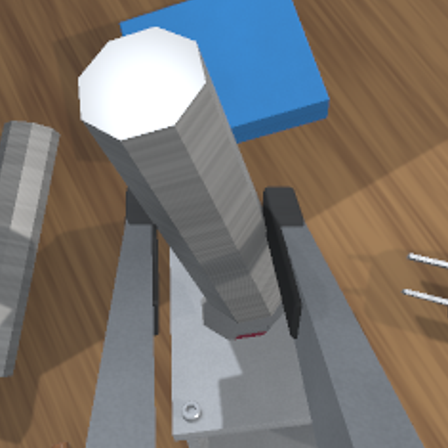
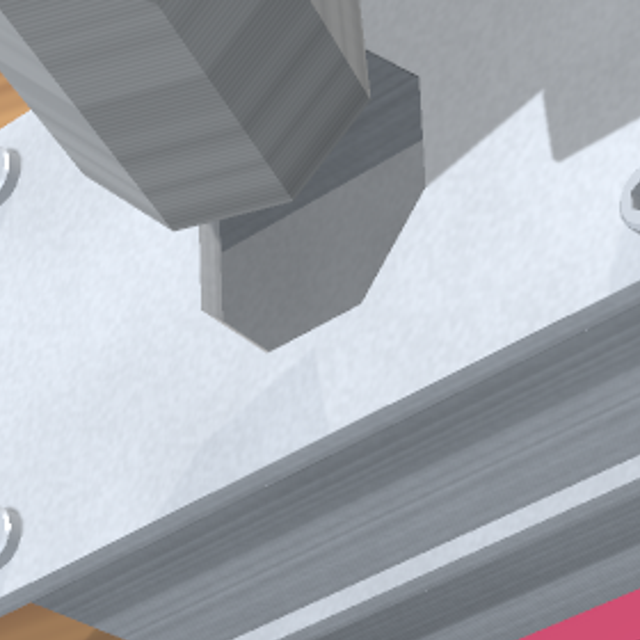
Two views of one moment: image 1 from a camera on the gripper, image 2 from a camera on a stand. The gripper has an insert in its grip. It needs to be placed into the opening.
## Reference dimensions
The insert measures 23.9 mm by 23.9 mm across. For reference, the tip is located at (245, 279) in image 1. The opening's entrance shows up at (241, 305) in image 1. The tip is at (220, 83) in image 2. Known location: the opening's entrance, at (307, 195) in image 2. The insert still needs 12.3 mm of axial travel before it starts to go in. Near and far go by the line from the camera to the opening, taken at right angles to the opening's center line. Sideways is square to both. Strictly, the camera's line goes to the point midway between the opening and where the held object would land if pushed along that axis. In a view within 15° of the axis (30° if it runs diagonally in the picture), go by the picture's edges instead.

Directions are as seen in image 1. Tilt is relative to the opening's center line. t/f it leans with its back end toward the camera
true
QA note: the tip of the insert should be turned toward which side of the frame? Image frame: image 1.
Left
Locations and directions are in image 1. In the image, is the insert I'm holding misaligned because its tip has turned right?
Yes
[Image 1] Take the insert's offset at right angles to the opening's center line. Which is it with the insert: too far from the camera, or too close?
Too close to the camera, 2.8 mm.
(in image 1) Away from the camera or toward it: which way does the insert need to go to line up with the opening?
away
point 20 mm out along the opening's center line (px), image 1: (227, 256)
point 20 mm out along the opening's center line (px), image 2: (127, 94)
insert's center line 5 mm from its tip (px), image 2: (198, 50)
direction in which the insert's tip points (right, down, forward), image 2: [0.30, 0.29, 0.91]
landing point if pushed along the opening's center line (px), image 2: (328, 146)
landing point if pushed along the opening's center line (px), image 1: (253, 309)
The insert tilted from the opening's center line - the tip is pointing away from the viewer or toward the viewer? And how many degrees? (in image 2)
20.3 deg away
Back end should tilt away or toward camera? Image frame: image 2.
away
